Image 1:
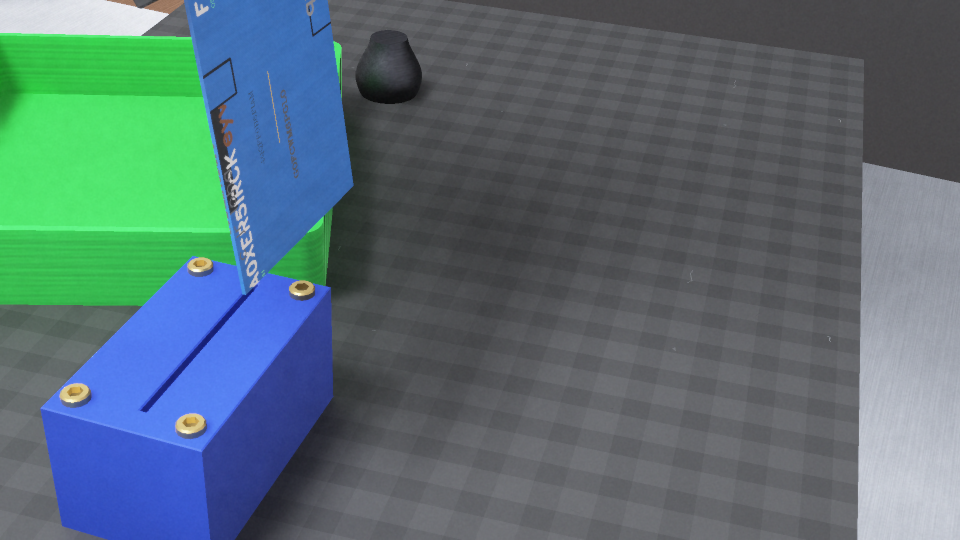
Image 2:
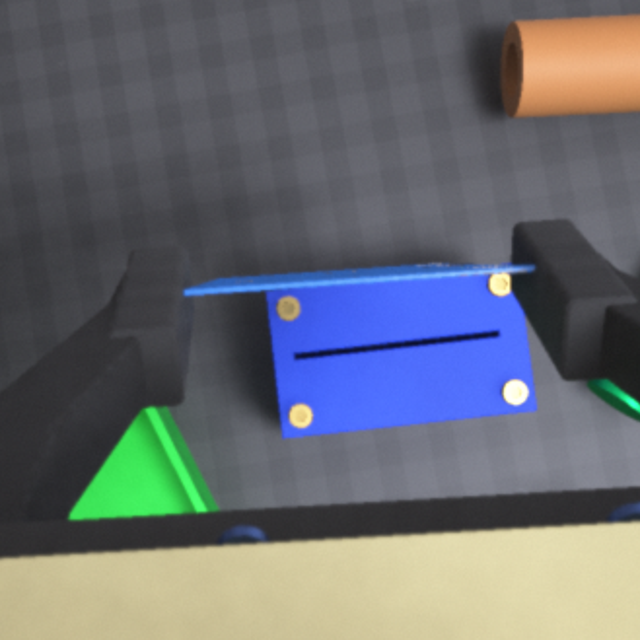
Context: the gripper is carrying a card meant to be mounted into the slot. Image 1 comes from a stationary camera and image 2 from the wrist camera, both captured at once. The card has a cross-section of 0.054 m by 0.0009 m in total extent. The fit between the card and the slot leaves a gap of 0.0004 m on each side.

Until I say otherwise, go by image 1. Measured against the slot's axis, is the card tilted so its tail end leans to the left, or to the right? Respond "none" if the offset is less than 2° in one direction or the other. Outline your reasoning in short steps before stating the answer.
Tip at [302, 236]
50 mm back along its center line: [268, 34]
If it were straight, that would be at [295, 37]
The difference has a component of 25.9 px to the left
At about 4.7 px/mm, that's 25.9 / 4.7 = 5.5 mm
Its tail end leans asin(5.5 / 50) = 6° that way, so its tip points to the right
Final answer: left

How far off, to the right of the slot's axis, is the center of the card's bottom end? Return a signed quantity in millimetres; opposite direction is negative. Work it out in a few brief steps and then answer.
Tip at [302, 236], slot at [203, 342]
Gap along the axis ≈ 24.4 mm
Pushed straight in, it lands at [305, 321]
Its miss has a component of 102.6 px to the right
Scale that way ≈ 4.19 px/mm
Offset = 102.6 / 4.19 = 24.5 mm
Final answer: 24.5

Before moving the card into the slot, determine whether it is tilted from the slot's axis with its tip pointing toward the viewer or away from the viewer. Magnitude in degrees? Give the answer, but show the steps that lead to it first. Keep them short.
If it were straight, the card would be seen about 58° from end-on
It's seen about 62° from end-on
Its tail end leans 62 - 58 = 4° away from the viewer, so its tip points toward the viewer
Final answer: 4° toward

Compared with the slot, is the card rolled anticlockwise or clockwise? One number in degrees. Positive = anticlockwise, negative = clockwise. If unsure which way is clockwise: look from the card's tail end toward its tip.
-3

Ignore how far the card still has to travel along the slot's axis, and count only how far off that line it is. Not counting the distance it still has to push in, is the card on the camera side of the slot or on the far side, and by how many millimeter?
On the far side, 5.8 mm.
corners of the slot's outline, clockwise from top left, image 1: [251, 283], [257, 285], [148, 409], [141, 407]
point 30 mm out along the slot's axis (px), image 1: [193, 235]
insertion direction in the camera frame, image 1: [-0.04, 0.84, 0.54]
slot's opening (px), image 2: [396, 345]
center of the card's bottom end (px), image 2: [329, 272]
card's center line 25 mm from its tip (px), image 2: [335, 274]
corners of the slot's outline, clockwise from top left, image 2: [296, 353], [496, 330], [497, 336], [297, 359]
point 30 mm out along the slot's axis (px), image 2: [410, 340]
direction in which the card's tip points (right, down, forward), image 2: [0.04, -0.05, 1.00]
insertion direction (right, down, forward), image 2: [0.05, 0.08, 1.00]
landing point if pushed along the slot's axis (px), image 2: [325, 283]

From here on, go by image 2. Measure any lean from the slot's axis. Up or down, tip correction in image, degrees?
Down 7°

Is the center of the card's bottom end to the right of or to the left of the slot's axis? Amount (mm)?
18.8 mm left

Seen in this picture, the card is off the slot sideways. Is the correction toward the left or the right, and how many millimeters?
Toward the right, 18.8 mm

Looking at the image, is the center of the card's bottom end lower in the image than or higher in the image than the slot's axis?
higher

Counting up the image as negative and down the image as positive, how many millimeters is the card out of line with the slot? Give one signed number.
-16.7 mm
